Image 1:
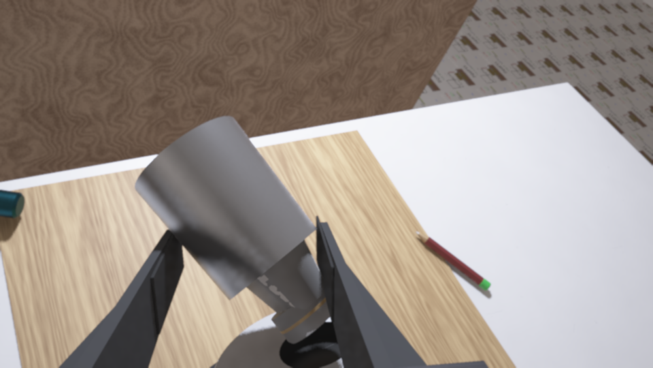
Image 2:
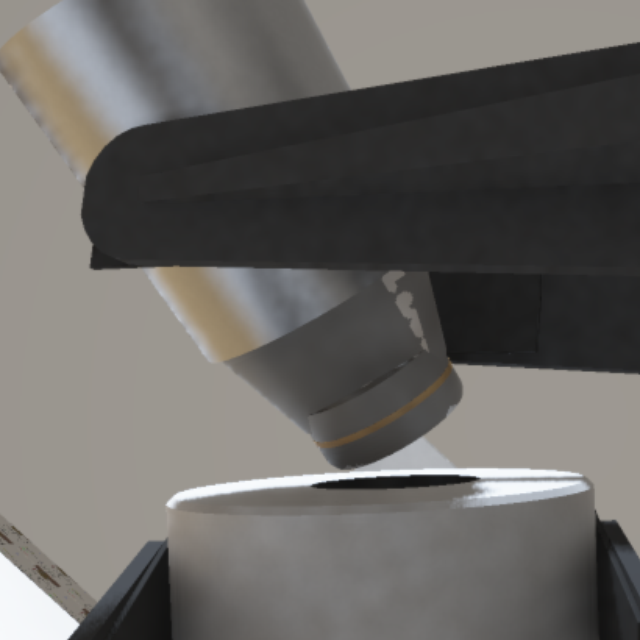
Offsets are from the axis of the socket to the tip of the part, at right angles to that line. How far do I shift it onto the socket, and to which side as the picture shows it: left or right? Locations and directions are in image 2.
1 mm to the left

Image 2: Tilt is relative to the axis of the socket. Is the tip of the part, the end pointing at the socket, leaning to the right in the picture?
Yes

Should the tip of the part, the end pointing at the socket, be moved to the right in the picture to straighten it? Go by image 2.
No

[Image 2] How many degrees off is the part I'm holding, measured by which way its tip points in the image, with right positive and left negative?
28°

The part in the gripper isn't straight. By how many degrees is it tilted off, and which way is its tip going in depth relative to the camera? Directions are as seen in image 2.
16°, tip away from the camera

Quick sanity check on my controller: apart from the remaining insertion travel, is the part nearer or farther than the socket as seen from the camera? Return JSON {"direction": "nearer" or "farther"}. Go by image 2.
{"direction": "farther"}

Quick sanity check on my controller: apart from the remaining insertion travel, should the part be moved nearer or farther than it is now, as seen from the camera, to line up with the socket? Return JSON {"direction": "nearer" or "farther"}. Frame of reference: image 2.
{"direction": "nearer"}

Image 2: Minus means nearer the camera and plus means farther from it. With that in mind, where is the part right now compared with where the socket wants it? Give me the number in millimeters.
+2 mm
